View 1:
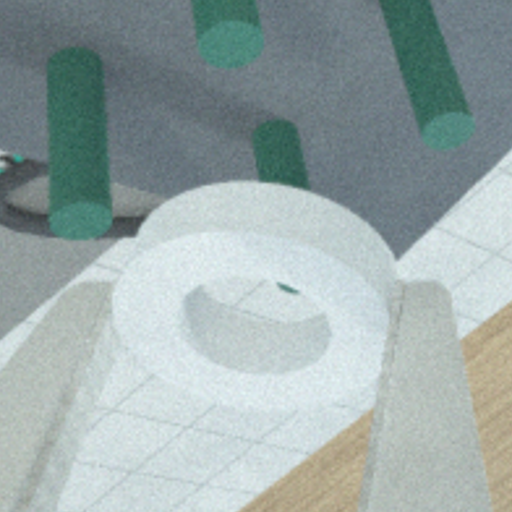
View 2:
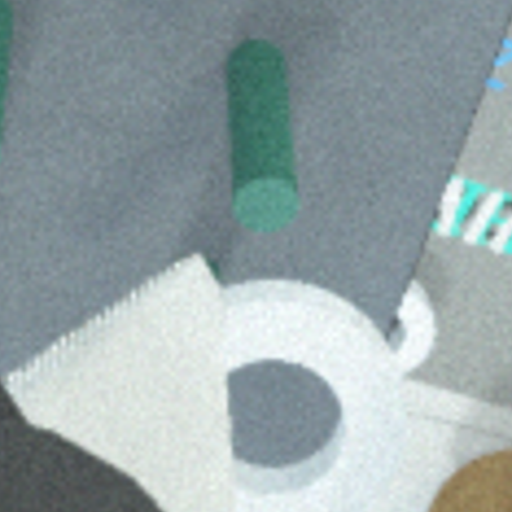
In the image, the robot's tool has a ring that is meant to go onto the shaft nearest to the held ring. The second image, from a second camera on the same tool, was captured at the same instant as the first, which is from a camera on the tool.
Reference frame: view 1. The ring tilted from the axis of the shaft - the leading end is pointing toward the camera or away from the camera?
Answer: Away

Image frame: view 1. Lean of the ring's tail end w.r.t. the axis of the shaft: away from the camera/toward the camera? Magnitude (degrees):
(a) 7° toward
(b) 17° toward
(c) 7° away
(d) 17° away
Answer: a

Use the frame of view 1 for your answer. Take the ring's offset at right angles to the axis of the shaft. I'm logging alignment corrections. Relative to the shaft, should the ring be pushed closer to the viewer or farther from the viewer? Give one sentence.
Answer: It should be pushed closer to the viewer.

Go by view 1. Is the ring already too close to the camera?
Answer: No

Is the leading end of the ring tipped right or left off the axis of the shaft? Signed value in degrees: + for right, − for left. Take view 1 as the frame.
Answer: 19
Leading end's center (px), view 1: x=269, y=275
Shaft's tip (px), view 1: x=231, y=45
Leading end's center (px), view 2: x=271, y=402
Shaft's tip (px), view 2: x=266, y=205
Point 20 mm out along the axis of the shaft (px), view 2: x=275, y=325
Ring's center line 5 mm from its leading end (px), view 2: x=271, y=423
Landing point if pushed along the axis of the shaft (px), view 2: x=257, y=207
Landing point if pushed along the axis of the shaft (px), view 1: x=230, y=51
